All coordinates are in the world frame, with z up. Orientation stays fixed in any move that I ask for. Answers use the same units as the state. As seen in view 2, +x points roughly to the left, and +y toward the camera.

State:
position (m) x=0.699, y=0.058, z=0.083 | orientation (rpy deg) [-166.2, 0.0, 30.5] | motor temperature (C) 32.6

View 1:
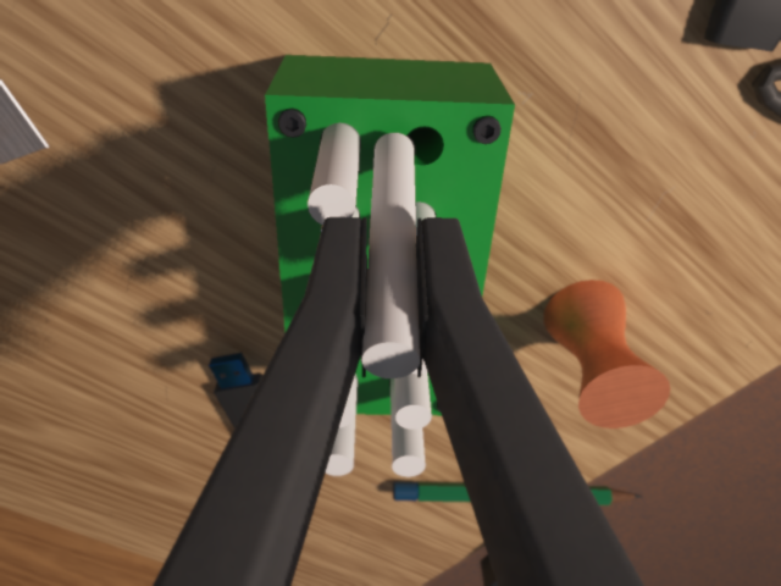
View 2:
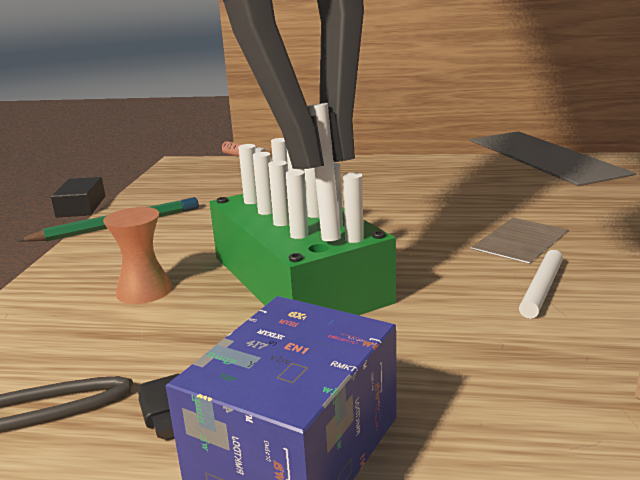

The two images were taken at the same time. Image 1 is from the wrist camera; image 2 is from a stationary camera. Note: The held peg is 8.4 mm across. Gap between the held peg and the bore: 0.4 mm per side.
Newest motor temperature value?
32.6 C

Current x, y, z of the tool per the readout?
x=0.699, y=0.058, z=0.083

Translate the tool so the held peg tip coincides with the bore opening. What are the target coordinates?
x=0.705, y=0.061, z=0.080
